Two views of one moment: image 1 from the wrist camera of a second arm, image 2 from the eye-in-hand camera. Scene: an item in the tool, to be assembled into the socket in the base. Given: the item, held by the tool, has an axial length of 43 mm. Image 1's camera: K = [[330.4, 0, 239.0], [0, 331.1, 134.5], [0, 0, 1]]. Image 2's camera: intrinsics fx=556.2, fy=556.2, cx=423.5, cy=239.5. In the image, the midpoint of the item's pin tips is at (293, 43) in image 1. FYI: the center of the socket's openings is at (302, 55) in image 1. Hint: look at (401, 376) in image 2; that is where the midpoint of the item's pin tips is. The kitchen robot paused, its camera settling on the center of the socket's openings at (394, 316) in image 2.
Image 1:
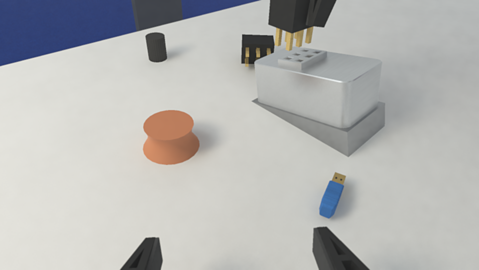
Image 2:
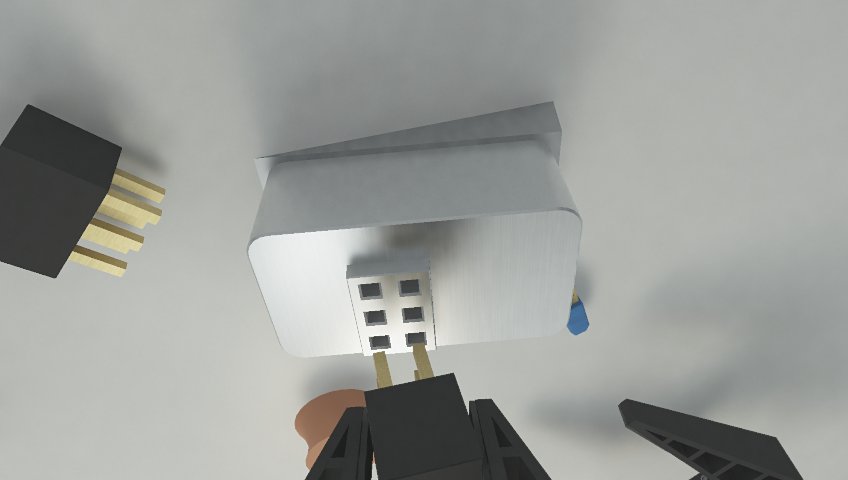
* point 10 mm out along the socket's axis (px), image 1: (302, 43)
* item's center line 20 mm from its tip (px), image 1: (296, 19)
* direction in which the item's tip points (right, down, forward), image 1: [-0.02, 0.80, 0.61]
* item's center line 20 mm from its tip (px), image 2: (415, 431)
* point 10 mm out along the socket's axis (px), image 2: (394, 341)
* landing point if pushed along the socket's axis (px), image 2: (400, 343)
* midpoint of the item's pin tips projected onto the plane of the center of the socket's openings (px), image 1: (293, 59)
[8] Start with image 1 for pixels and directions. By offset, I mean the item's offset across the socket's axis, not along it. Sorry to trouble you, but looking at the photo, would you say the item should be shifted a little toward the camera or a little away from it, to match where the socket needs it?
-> away
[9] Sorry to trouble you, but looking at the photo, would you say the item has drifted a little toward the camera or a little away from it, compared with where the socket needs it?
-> toward
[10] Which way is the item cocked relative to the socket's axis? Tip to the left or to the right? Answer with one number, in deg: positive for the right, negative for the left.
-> -9
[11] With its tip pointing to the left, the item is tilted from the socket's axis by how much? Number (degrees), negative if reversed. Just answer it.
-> +9
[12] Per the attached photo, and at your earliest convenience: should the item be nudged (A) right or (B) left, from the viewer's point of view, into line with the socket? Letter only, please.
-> A
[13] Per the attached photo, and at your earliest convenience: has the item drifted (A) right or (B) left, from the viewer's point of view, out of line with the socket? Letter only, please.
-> B
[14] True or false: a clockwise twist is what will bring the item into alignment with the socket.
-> False
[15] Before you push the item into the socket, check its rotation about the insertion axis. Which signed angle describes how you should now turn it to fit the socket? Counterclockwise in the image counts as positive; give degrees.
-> +3°
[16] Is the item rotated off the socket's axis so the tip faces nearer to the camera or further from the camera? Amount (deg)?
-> 6 degrees further
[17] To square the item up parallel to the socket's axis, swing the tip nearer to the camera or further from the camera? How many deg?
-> 6 degrees nearer
